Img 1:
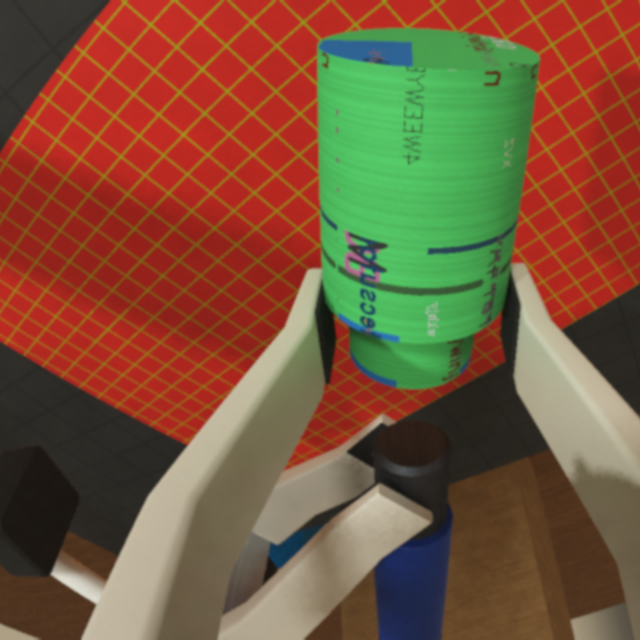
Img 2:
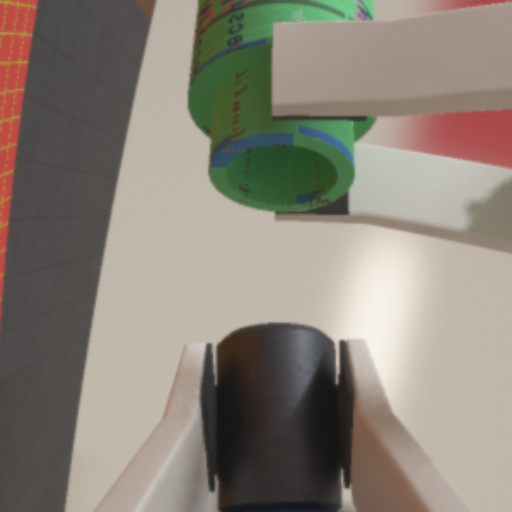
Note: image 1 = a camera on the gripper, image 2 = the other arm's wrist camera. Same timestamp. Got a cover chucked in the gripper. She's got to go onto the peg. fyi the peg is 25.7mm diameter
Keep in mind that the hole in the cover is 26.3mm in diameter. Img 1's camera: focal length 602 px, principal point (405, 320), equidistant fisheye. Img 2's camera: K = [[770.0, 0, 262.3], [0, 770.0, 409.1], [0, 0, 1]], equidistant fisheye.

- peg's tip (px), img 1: (412, 442)
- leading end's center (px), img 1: (410, 348)
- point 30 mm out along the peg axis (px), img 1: (412, 370)
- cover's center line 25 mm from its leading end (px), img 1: (415, 272)
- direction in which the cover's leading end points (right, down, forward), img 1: [-0.04, 0.80, 0.60]
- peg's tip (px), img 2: (275, 339)
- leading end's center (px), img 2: (281, 176)
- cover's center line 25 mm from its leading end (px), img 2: (283, 94)
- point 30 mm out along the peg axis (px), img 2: (271, 215)
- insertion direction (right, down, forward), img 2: [0.02, 0.97, -0.22]
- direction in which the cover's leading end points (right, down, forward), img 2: [-0.03, 0.96, -0.27]
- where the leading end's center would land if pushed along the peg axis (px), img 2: (287, 338)
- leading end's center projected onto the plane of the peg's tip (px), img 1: (410, 448)
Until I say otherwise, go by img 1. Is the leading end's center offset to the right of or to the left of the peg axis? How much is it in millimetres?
0.6 mm left
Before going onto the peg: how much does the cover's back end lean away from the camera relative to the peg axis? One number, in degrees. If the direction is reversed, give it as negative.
-3
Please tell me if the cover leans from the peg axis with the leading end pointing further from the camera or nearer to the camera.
further
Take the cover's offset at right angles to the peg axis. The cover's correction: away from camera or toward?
Away from the camera.
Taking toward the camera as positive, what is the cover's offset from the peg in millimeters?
2.5 mm
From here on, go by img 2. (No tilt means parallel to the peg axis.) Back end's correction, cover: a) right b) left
b
